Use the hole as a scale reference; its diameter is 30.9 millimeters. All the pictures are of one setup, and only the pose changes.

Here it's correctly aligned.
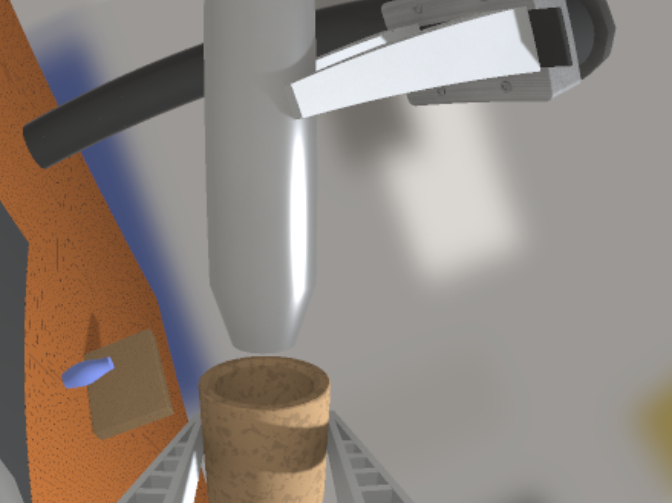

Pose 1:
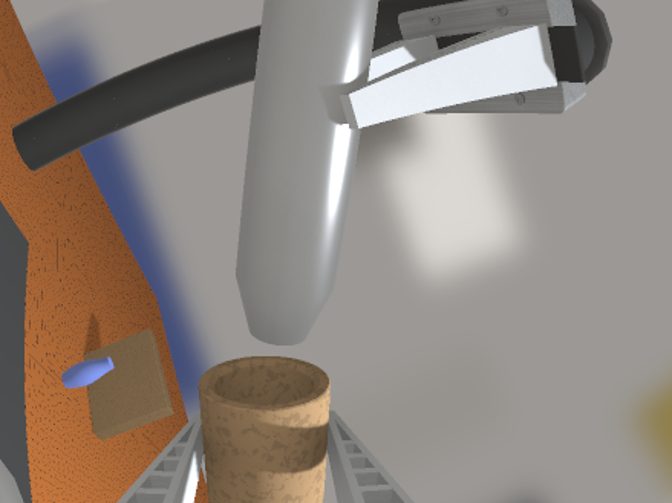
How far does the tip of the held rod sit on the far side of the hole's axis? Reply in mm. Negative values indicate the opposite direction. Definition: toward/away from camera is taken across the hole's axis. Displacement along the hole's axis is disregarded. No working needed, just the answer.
12.3
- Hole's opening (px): (264,379)

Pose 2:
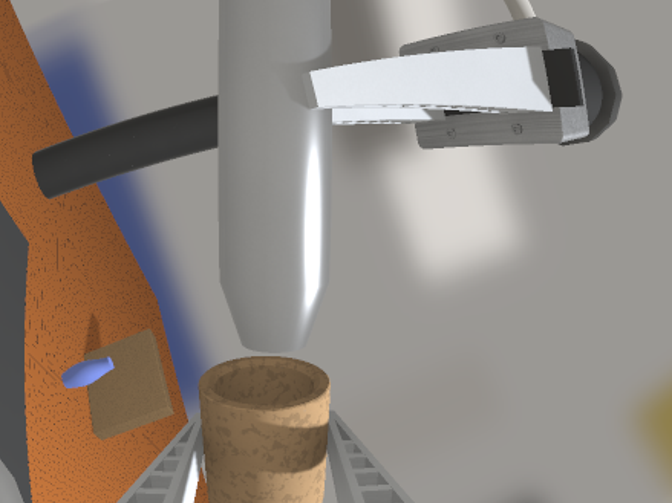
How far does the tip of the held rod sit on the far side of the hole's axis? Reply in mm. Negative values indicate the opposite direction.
-4.5
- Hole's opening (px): (264,379)

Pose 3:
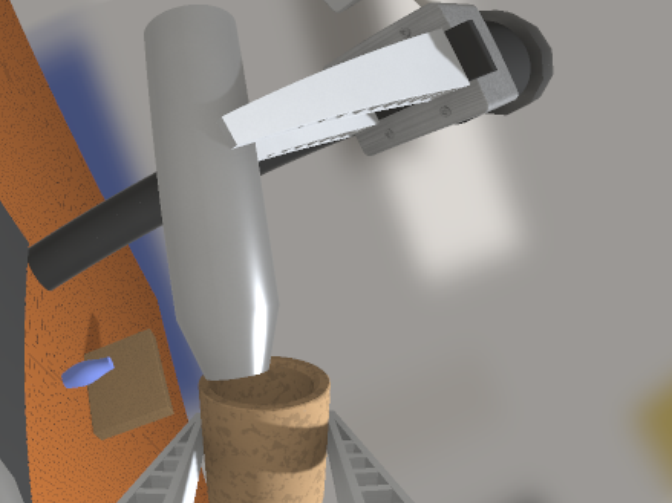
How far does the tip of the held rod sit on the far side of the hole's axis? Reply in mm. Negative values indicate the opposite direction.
-4.1
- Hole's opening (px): (264,379)

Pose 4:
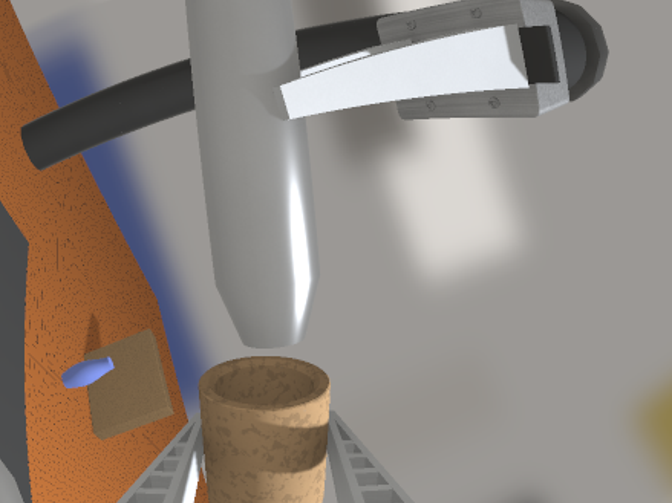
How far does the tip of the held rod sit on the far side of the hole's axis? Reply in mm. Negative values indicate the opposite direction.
0.8
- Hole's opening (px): (264,379)

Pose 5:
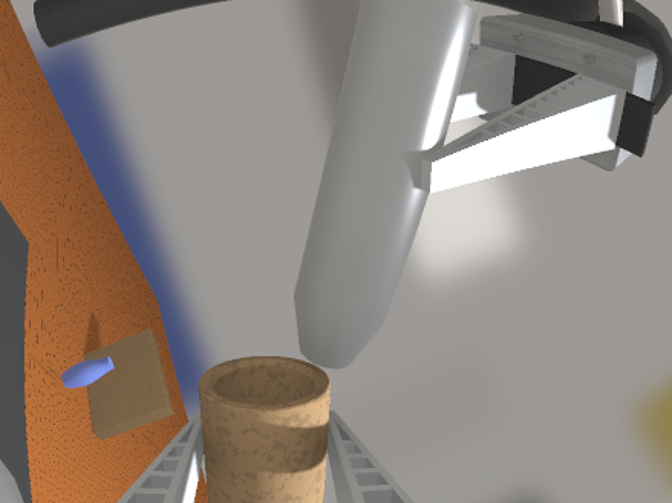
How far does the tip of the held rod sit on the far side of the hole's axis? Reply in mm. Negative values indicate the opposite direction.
16.8
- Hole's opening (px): (264,379)

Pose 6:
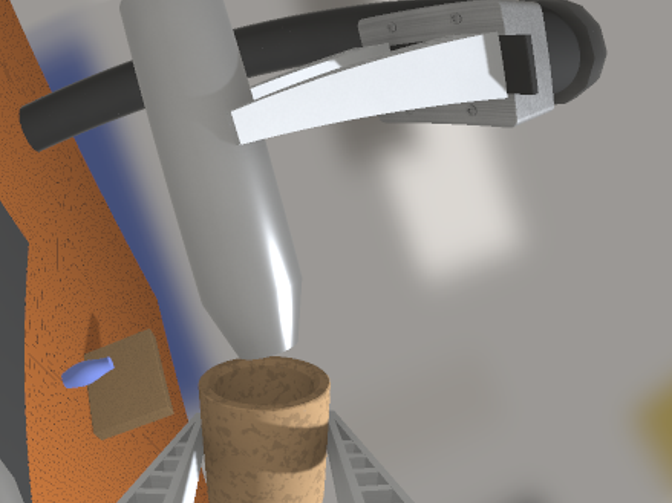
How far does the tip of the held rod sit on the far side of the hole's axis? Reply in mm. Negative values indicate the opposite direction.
1.9
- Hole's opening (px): (264,379)

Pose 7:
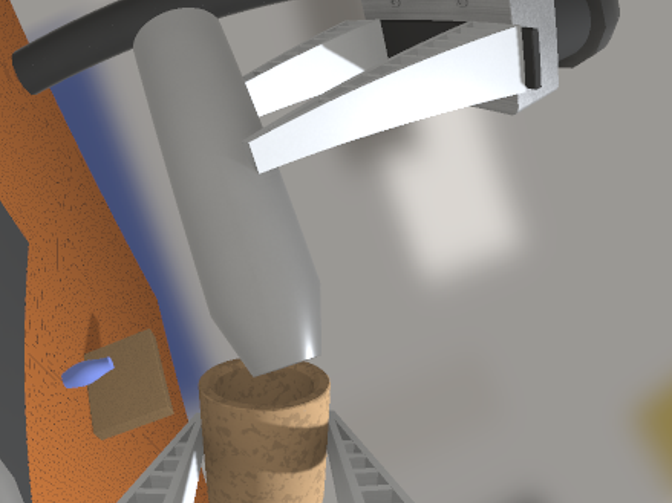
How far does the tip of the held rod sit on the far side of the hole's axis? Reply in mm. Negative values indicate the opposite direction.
-17.6
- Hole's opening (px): (264,379)
